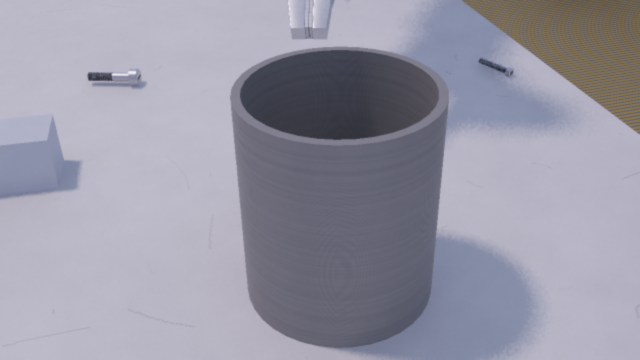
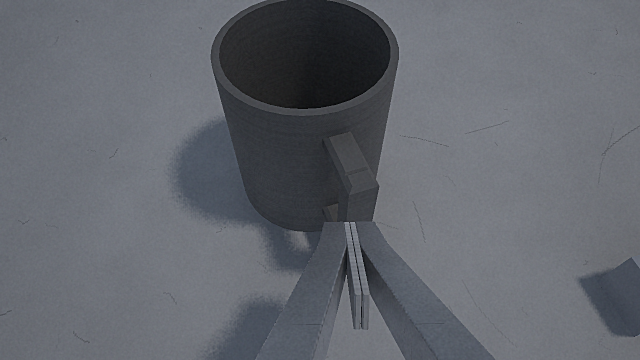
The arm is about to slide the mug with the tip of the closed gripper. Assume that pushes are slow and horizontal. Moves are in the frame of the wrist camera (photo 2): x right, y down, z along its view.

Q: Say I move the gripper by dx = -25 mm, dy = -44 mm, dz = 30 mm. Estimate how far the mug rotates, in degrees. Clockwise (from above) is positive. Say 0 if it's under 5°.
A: 10

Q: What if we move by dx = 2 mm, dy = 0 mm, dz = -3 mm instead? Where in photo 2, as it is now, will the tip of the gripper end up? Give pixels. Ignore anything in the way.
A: (355, 237)

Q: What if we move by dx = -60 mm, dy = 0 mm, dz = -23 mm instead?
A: (138, 247)

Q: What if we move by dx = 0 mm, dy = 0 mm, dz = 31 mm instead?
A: (343, 225)
